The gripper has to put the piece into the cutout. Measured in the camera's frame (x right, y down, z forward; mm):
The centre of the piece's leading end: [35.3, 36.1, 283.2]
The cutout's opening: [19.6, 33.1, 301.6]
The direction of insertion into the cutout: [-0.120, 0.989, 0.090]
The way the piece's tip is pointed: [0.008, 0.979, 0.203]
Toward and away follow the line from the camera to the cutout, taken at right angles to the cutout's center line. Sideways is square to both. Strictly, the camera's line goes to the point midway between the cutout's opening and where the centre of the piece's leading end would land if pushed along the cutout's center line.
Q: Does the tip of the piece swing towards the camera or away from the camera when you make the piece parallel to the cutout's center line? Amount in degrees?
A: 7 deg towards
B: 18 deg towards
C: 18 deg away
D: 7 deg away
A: A

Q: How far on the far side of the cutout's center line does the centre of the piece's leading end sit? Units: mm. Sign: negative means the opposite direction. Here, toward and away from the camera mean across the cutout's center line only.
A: -17

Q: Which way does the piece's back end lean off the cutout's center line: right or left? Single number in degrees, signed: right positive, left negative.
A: -7

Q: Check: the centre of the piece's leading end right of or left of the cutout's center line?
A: right
